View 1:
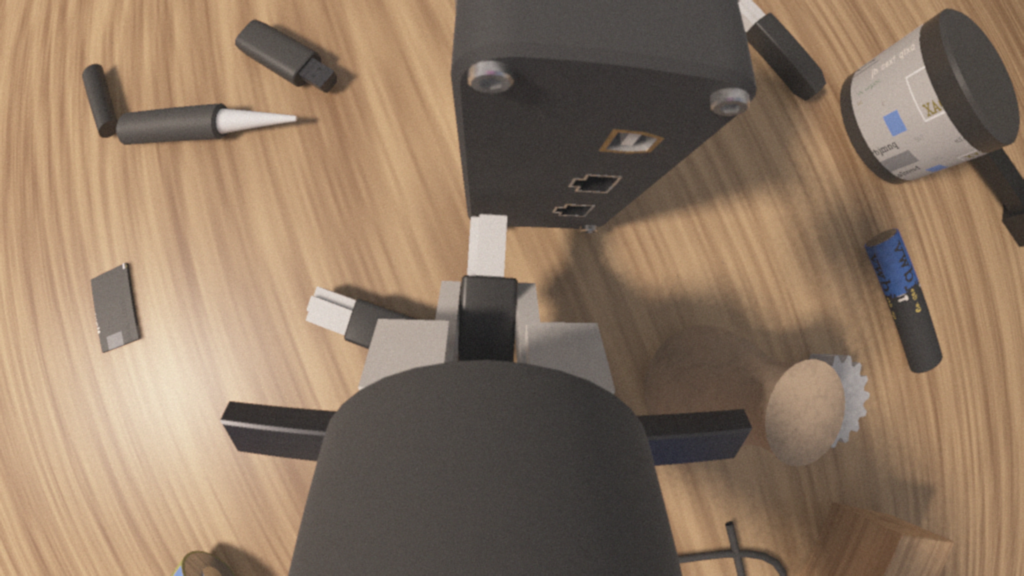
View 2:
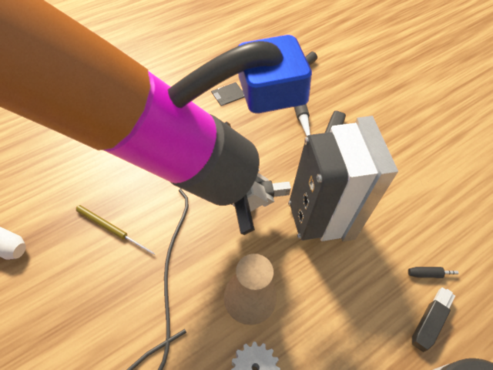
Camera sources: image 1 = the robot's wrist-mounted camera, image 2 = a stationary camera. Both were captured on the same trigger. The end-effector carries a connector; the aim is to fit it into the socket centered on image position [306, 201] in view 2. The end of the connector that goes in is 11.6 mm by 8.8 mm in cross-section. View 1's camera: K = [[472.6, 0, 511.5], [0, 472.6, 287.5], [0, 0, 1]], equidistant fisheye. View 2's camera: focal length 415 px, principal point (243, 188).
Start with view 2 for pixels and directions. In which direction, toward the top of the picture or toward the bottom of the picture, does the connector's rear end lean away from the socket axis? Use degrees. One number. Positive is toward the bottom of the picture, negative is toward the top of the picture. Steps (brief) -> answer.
Leading end at (289, 188)
20 mm back along its center line: (266, 191)
If it were straight, that would be at (266, 191)
The difference has a component of 0.6 px toward the top of the picture
At about 1.17 px/mm, that's 0.6 / 1.17 = 0.5 mm
Its rear end leans asin(0.5 / 20) = 1° that way, so its leading end points toward the bottom of the picture
=> -1
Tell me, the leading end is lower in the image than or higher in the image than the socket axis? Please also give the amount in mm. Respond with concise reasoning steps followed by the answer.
Leading end at (289, 188), socket at (306, 201)
Gap along the axis ≈ 5.7 mm
Pushed straight in, it lands at (295, 187)
Its miss has a component of 15.4 px toward the top of the picture
Scale that way ≈ 1.2 px/mm
Offset = 15.4 / 1.2 = 12.8 mm
=> 12.8 mm higher
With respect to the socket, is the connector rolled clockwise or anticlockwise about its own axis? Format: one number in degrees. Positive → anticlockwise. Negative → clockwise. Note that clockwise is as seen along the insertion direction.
1
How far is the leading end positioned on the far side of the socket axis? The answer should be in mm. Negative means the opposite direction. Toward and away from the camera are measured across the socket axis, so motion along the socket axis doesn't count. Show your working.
View 2: leading end at (289, 188), socket at (306, 201)
View 1: leading end at (493, 219), socket at (597, 184)
Let g be the gap along the axis, d the offset away from view 2's camera, and s the offset downward in view 2
s ≈ -12.9 mm
In view 2 it looks 12.2 mm out along the axis: 0.96 g + 0.27 d + 0.01 s = 12.2
In view 1 it looks -26.3 mm across the axis (right is positive): -0.68 d + 0.73 s = -26.3
Solving: g = 5.9 mm, d = 24.8 mm
=> 24.8
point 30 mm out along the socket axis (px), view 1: (598, 316)
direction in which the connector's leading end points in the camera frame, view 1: [0.05, -1.00, 0.07]
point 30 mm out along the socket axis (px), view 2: (269, 207)
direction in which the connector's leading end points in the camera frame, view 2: [0.99, -0.12, 0.10]
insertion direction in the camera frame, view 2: [0.98, -0.14, 0.13]
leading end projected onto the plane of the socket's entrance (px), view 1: (493, 197)
